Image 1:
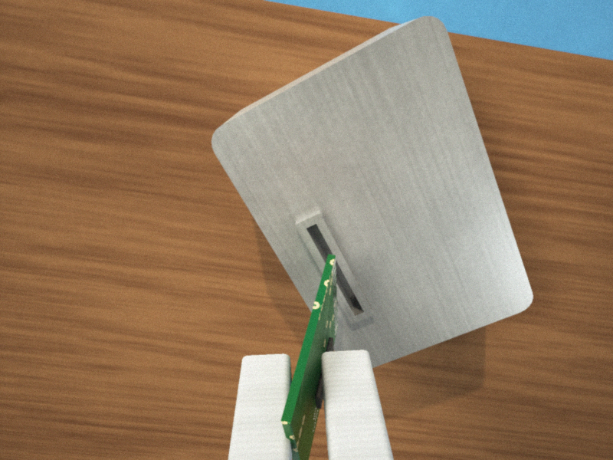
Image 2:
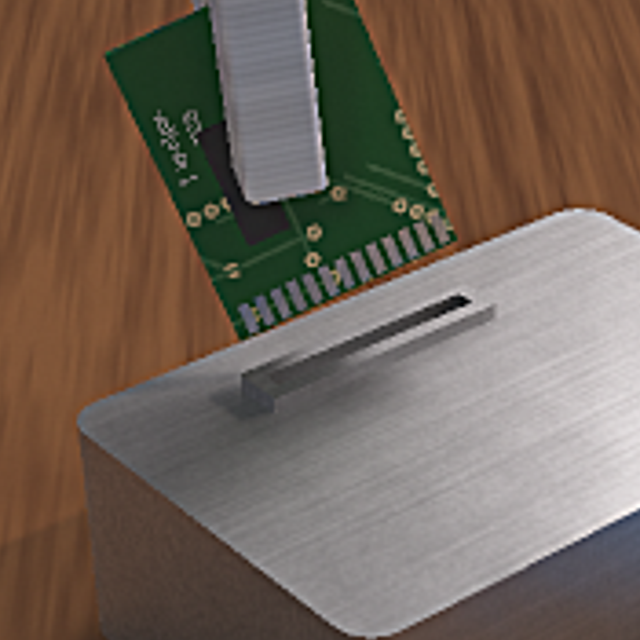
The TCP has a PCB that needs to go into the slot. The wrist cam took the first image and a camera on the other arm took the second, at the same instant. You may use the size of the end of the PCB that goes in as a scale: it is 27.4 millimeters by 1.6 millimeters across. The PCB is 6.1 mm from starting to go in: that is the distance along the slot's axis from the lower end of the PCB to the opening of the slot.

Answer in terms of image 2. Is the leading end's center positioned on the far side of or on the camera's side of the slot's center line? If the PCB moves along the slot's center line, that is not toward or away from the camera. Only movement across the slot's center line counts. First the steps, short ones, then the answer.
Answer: Image 2: leading end at (348, 289), slot at (371, 337)
Image 1: leading end at (333, 293), slot at (336, 272)
Let g be the gap along the axis, d the offset away from image 2's camera, and s the offset to the right in image 2
s ≈ -2.4 mm
In image 2 it looks 5.6 mm out along the axis: 0.86 g + 0.51 d = 5.6
In image 1 it looks -1.3 mm across the axis (right is positive): -0.95 d + 0.31 s = -1.3
Solving: g = 6.2 mm, d = 0.6 mm
Answer: far side
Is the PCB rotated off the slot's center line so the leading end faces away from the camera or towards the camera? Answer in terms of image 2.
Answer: towards
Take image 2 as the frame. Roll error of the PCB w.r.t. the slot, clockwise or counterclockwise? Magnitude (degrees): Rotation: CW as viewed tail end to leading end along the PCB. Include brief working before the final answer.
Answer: Across its leading end, its midline runs from (240, 340) to (456, 239)
Matched to the slot, that would run from (256, 349) to (436, 232)
So it's rolled about 25° clockwise
Answer: clockwise, 25°
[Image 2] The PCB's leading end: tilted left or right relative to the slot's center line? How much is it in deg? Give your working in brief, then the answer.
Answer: Leading end at (348, 289)
10 mm back along its center line: (313, 212)
If it were straight, that would be at (345, 211)
The difference has a component of 32.6 px left
At about 8.91 px/mm, that's 32.6 / 8.91 = 3.7 mm
Its tail end leans asin(3.7 / 10) = 22° that way, so its leading end points right
Answer: right, 22°
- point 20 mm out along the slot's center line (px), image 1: (343, 321)
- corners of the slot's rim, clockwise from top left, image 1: (306, 228), (316, 223), (364, 312), (354, 315)
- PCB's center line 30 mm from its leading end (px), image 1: (302, 420)
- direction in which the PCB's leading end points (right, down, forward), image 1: [0.24, -0.67, 0.70]
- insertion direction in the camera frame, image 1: [0.00, -0.40, 0.91]
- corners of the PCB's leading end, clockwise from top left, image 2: (239, 338), (455, 237), (458, 240), (240, 342)
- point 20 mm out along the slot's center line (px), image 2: (366, 182)
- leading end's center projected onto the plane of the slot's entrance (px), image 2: (350, 335)
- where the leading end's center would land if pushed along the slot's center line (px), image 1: (332, 280)
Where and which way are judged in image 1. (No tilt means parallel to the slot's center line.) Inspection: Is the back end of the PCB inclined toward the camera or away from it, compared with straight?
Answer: The back end is inclined 18° away from the camera.
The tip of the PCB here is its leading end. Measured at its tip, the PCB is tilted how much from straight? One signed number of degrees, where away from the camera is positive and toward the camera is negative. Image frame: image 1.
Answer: -18°
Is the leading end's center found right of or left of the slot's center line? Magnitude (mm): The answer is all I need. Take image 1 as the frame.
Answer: left, 1.3 mm
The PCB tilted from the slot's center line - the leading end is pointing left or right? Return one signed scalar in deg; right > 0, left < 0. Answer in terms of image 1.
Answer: 16
